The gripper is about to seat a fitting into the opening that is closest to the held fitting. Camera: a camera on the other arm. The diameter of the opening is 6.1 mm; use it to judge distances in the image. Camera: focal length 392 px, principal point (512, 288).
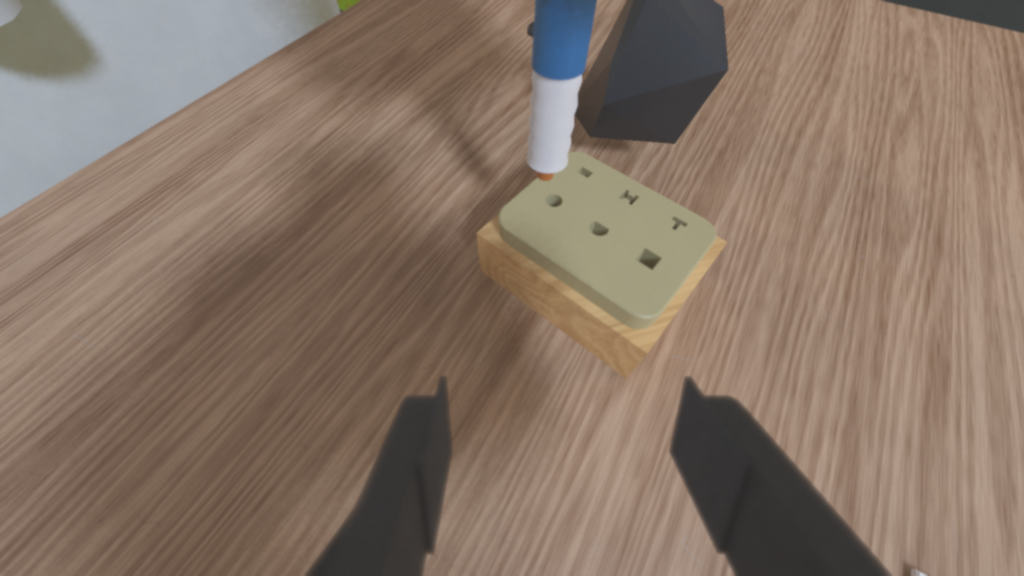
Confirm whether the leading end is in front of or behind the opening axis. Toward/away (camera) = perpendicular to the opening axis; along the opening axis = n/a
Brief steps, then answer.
Leading end at (545, 175), opening at (554, 200)
Gap along the axis ≈ 13.6 mm
Pushed straight in, it lands at (541, 205)
Its miss has a component of 5.8 px toward the viewer
Scale that way ≈ 2.09 px/mm
Offset = 5.8 / 2.09 = 2.8 mm
=> in front
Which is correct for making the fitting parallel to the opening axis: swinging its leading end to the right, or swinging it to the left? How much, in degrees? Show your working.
Leading end at (545, 175)
30 mm back along its center line: (555, 84)
If it were straight, that would be at (554, 87)
The difference has a component of 0.7 px to the right
At about 3.87 px/mm, that's 0.7 / 3.87 = 0.2 mm
Its top leans asin(0.2 / 30) = 0° that way
=> 0 degrees
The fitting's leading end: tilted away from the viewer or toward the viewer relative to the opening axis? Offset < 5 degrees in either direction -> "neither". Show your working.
Leading end at (545, 175)
30 mm back along its center line: (555, 84)
If it were straight, that would be at (554, 87)
The difference has a component of 2.7 px away from the viewer
At about 2.27 px/mm, that's 2.7 / 2.27 = 1.2 mm
Its top leans asin(1.2 / 30) = 2° that way, so its leading end points toward the viewer
=> neither
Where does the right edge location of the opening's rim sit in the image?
(562, 201)
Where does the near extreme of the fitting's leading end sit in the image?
(544, 181)
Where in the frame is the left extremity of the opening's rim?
(545, 199)
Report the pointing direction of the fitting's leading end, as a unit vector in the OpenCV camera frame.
[-0.02, 0.55, 0.84]
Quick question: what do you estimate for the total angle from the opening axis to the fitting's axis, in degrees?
2
